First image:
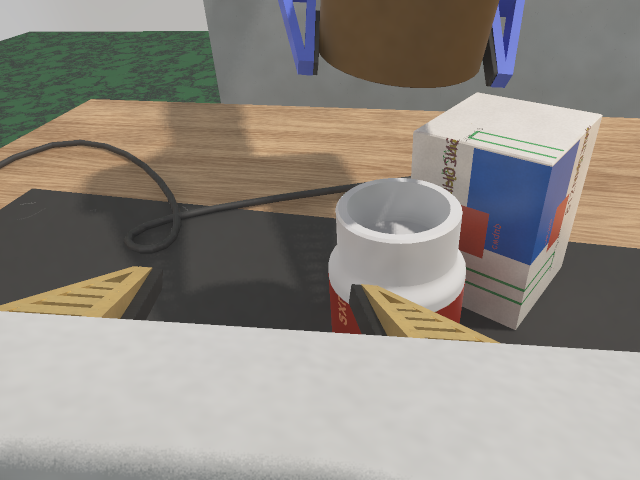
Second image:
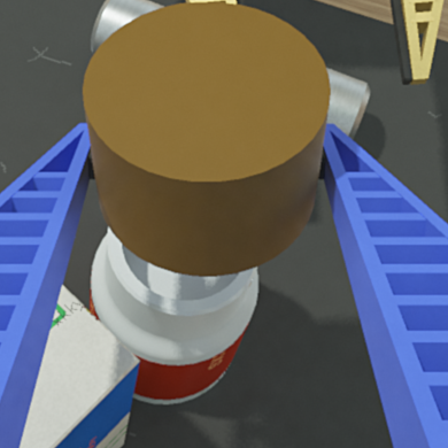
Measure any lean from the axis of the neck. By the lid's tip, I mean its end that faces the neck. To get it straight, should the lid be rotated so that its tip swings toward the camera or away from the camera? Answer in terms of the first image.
Toward the camera
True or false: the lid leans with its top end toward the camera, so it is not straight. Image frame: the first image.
True
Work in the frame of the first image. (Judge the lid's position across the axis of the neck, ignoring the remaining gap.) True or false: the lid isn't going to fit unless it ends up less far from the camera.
True
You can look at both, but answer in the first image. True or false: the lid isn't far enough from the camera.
False
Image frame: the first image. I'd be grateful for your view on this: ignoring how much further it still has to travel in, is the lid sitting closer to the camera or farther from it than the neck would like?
farther
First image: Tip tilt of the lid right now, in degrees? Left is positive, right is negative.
+8°
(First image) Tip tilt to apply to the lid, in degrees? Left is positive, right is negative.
-8°
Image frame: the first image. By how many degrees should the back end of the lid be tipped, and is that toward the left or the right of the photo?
8°, toward the left.
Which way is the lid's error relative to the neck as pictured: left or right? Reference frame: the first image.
Left
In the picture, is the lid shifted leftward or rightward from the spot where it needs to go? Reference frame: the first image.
It's shifted leftward.
